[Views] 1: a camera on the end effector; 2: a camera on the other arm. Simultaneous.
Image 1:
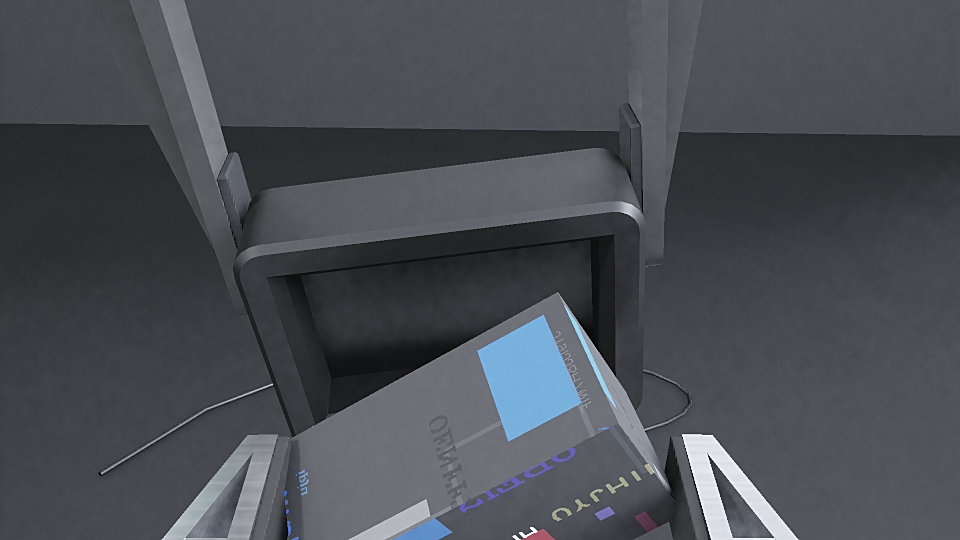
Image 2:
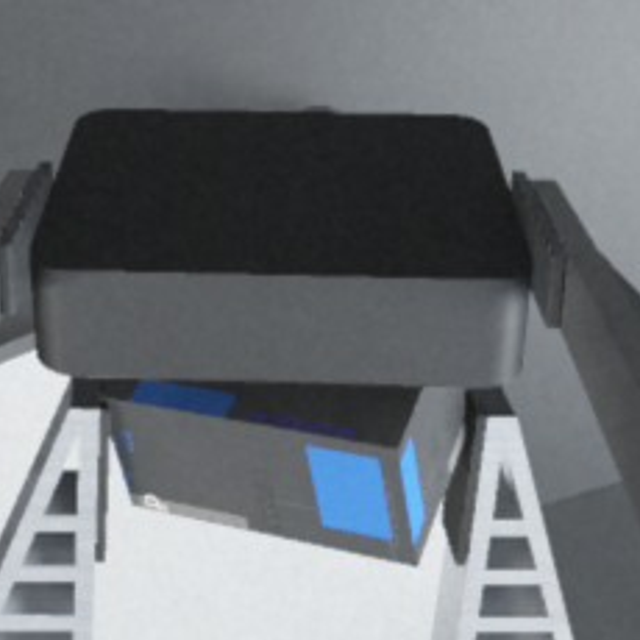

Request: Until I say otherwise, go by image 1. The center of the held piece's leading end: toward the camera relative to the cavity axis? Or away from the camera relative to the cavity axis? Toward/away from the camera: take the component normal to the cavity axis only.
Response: Away
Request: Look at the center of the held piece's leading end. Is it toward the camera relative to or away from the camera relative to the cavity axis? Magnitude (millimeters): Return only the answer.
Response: 3 mm away
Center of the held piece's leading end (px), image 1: (460, 416)
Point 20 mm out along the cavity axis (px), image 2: (276, 408)
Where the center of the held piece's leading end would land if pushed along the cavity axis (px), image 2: (278, 276)
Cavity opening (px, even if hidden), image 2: (278, 289)
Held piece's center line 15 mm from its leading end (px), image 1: (486, 502)
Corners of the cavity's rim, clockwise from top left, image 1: (283, 286), (601, 246), (604, 389), (327, 423)
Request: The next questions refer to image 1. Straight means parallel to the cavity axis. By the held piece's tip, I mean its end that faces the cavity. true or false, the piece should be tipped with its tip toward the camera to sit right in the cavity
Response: false
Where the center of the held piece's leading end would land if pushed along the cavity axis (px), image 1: (456, 356)
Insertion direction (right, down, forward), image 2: [0.00, -0.92, -0.39]
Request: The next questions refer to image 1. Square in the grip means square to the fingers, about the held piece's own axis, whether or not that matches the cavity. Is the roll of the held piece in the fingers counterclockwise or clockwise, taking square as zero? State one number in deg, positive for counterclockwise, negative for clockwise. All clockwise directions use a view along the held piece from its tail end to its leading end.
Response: 27
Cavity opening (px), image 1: (454, 341)
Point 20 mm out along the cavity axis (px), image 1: (460, 438)
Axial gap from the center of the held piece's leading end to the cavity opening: 13 mm
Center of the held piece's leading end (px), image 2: (277, 352)
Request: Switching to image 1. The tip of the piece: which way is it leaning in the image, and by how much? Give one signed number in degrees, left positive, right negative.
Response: 11°
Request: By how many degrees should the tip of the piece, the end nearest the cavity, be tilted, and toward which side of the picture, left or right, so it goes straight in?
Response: 11° to the right
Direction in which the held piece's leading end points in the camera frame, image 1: [-0.25, -0.66, 0.70]
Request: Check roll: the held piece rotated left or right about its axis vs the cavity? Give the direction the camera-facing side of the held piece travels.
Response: Left
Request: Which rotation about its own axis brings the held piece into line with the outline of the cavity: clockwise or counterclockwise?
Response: Clockwise
